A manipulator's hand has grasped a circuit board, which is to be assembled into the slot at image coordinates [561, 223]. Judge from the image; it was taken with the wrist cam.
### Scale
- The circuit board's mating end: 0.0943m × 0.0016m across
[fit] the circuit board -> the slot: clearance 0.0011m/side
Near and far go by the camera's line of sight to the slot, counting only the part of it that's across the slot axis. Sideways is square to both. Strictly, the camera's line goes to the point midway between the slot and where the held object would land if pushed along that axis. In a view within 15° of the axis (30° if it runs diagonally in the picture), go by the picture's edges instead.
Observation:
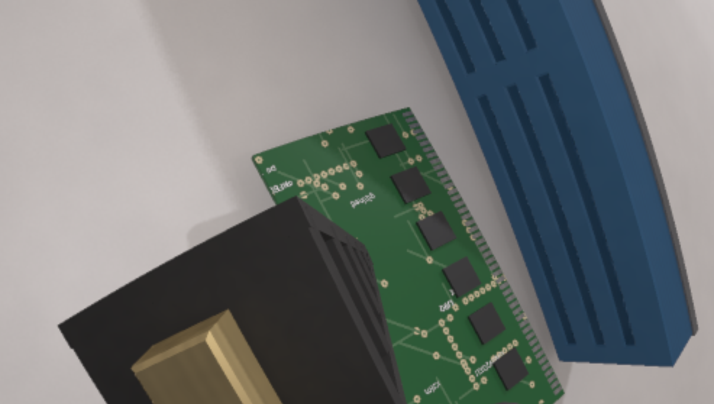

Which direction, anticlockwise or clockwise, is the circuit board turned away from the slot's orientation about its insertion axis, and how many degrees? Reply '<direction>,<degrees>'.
anticlockwise,16
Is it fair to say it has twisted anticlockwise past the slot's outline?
Yes
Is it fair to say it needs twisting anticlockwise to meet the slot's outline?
No
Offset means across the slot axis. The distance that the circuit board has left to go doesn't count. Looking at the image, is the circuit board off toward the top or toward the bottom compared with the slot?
It's off toward the top of the image.
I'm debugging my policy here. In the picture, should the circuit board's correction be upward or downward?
Downward
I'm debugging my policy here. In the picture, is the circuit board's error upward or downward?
Upward
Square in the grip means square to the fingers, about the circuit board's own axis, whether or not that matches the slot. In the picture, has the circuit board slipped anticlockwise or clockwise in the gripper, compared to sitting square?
anticlockwise
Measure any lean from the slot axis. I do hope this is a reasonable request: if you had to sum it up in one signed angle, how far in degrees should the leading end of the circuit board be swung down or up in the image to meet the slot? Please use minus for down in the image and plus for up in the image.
+6°
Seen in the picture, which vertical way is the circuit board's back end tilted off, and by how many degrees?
Up, 6°
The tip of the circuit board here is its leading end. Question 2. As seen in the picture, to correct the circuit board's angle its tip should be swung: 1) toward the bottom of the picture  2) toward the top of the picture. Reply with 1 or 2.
2
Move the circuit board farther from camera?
Yes
